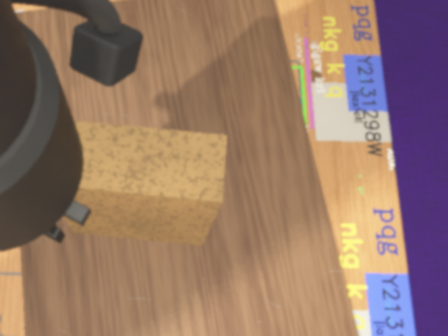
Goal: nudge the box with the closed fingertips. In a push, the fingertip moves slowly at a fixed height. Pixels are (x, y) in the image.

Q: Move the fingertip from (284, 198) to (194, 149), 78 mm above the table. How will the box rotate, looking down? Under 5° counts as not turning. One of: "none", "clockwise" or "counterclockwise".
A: counterclockwise
